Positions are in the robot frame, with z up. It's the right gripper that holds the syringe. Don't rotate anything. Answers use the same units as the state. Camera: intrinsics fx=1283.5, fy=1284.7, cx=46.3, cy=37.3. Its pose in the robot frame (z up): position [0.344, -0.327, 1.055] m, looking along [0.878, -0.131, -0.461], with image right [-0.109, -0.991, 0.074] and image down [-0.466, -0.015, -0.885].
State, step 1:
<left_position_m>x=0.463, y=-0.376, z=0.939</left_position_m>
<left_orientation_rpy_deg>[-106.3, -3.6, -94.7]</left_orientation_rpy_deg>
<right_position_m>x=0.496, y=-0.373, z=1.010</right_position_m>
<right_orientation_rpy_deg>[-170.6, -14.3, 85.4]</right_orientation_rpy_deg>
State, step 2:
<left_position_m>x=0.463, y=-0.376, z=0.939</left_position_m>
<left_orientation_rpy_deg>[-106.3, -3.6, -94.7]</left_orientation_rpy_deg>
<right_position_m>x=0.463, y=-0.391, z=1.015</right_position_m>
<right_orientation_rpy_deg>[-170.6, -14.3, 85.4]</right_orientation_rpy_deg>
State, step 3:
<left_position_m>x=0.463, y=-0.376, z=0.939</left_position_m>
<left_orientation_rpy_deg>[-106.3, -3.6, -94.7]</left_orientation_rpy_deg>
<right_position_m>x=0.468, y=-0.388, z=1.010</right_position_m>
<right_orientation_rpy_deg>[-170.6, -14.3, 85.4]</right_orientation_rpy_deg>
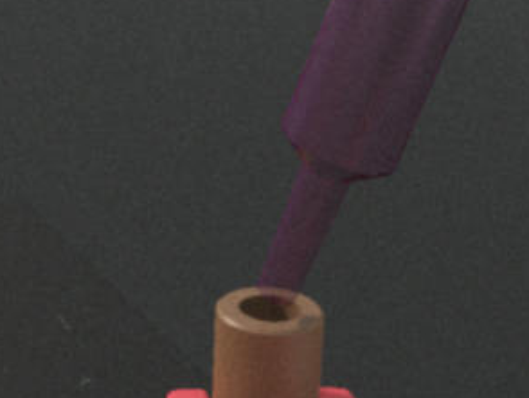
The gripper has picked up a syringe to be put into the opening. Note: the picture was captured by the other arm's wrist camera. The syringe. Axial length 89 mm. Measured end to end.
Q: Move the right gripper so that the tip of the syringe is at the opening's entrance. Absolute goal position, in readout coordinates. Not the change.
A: x=0.470, y=-0.388, z=1.007

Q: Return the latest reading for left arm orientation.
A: [-106.3, -3.6, -94.7]

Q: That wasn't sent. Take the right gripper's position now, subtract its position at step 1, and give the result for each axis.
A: x=-0.028, y=-0.015, z=0.000
